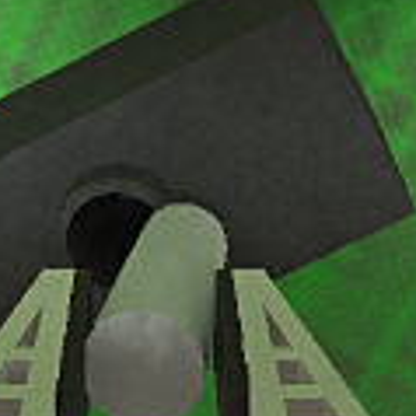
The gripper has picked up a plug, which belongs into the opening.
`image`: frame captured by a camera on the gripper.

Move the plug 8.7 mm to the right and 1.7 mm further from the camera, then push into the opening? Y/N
No. That move goes the wrong way. Swing the plug's back end 5 degrees to the right, pivoting on its tip. Shift the plug 8.7 mm to the left and 1.7 mm further from the camera. Then slide it straight in.
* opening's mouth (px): (116, 241)
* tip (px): (183, 244)
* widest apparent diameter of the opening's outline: 101 px
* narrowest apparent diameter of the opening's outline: 95 px
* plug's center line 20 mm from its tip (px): (163, 306)
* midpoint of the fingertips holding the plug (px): (153, 317)
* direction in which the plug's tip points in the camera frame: [0.14, -0.18, 0.97]
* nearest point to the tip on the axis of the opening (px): (114, 247)
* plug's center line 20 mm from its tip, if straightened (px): (179, 306)
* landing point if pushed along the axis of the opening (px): (184, 238)
